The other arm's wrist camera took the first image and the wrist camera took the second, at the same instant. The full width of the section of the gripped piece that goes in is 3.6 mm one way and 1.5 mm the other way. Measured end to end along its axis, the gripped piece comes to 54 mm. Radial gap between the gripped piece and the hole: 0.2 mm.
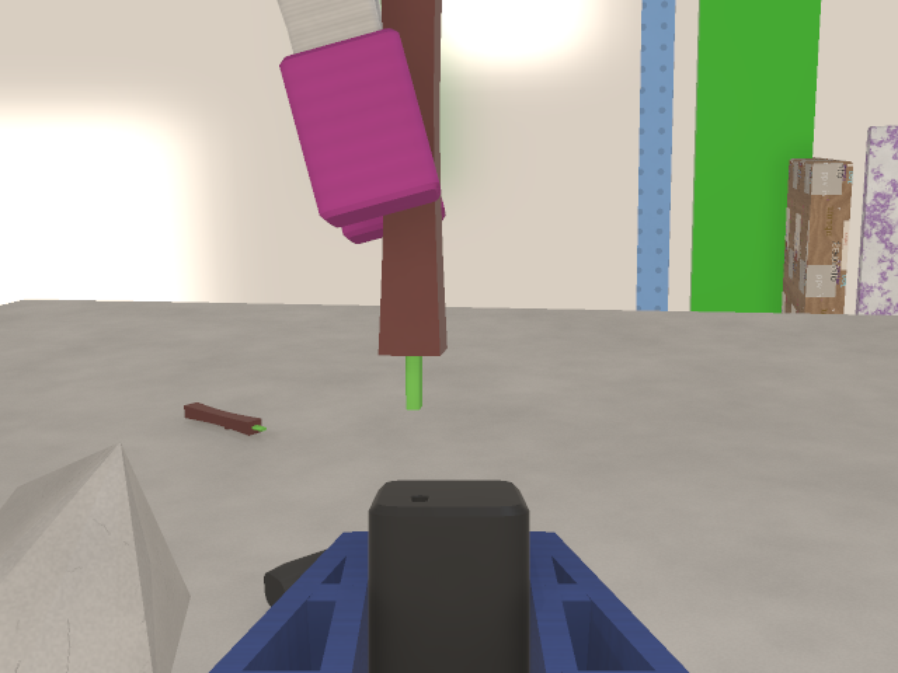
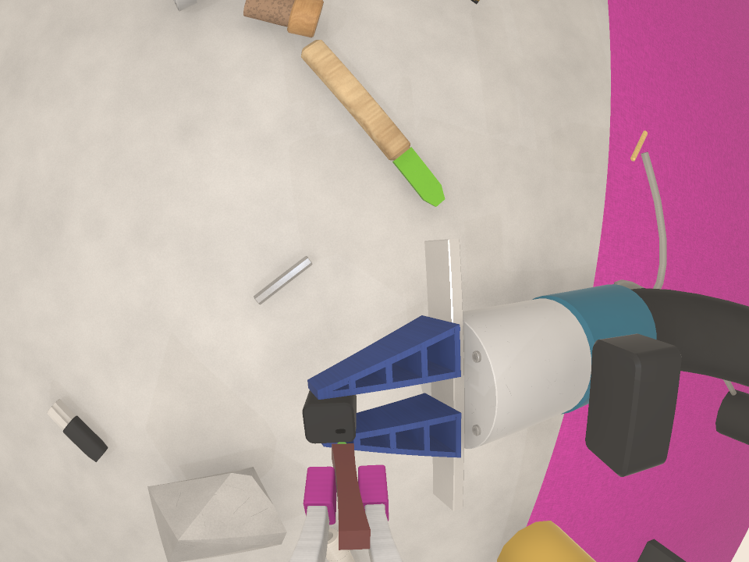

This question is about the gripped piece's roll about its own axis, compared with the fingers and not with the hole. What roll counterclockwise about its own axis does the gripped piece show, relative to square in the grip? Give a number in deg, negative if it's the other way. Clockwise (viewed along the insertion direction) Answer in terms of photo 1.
-4
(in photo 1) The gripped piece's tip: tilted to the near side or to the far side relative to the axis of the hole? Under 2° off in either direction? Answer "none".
far side
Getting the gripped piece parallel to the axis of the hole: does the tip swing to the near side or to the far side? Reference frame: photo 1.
near side
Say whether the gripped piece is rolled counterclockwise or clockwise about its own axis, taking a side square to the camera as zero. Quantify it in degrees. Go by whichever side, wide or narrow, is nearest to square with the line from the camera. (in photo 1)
clockwise, 8°
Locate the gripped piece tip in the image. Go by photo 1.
[414, 407]
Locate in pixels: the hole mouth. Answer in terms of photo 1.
[419, 498]
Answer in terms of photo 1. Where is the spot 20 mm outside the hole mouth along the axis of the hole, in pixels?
[419, 310]
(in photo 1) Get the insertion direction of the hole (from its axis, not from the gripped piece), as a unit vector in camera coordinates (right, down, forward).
[0.00, 1.00, 0.00]
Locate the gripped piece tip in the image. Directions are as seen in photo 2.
[341, 444]
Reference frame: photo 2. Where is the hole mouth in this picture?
[340, 431]
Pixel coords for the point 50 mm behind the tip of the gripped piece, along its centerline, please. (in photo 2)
[353, 530]
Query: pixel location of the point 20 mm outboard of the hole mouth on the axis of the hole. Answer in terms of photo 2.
[337, 456]
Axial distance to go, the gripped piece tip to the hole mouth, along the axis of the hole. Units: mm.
10 mm
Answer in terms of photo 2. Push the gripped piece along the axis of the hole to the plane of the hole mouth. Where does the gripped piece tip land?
[342, 432]
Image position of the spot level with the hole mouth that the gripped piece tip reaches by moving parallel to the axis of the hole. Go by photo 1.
[414, 499]
